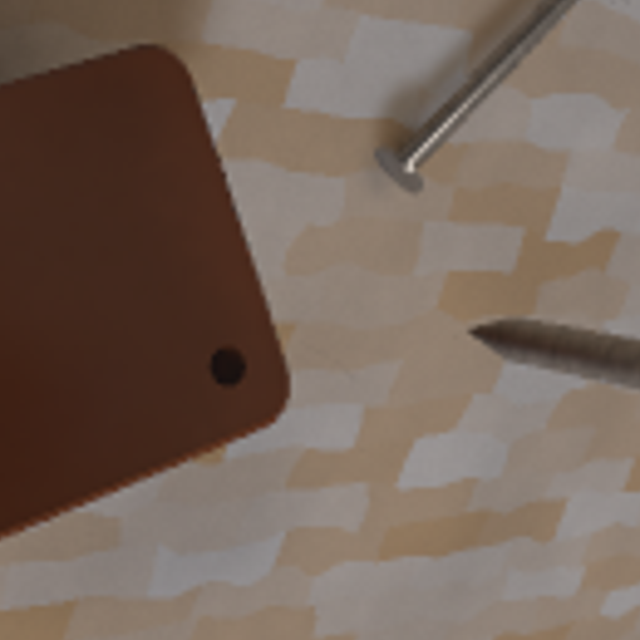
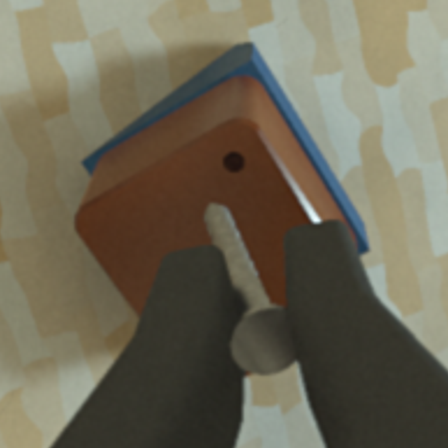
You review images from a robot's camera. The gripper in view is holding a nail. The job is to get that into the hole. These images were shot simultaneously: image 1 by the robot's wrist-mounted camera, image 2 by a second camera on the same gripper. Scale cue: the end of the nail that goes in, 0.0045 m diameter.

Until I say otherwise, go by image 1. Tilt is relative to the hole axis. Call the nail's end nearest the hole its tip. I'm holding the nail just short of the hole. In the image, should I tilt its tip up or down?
Down
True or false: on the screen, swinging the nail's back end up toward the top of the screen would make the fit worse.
False
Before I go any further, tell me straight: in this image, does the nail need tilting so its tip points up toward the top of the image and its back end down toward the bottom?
No
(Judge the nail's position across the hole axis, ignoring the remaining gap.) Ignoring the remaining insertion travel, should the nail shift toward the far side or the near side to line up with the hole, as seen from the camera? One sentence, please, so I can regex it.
It should shift toward the near side.
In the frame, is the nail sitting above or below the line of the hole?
Above
